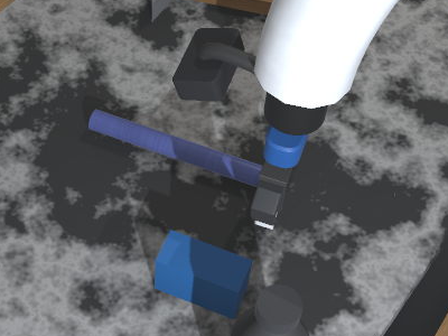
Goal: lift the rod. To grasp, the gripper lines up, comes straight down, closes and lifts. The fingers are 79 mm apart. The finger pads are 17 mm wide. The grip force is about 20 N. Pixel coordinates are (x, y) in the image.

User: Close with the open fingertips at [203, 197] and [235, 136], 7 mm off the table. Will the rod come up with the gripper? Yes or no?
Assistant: Yes
